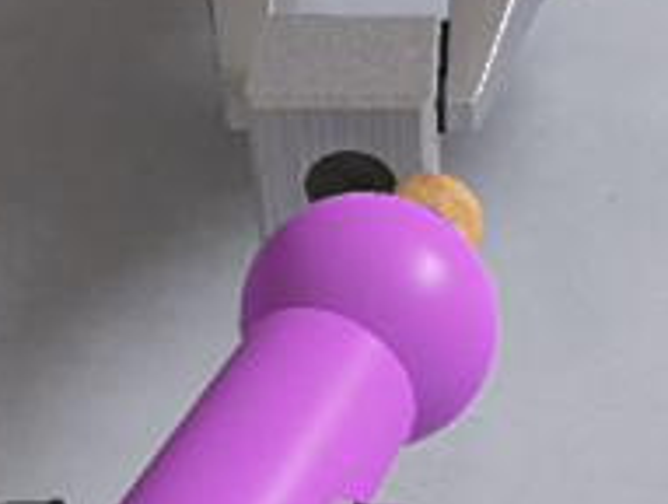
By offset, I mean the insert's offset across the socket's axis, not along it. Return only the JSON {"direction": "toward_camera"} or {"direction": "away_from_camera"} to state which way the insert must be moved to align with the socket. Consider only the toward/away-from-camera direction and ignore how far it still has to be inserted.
{"direction": "away_from_camera"}
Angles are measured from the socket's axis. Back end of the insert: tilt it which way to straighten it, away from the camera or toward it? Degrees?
Away from the camera, 2°
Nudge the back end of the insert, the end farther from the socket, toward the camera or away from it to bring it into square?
Away from it
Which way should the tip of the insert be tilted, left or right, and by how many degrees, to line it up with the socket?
Left, 19 degrees
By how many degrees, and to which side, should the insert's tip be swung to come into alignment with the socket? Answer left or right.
19 degrees, left
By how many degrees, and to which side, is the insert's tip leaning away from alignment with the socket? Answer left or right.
19 degrees, right
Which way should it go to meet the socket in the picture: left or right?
Left
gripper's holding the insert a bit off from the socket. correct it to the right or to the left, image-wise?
to the left
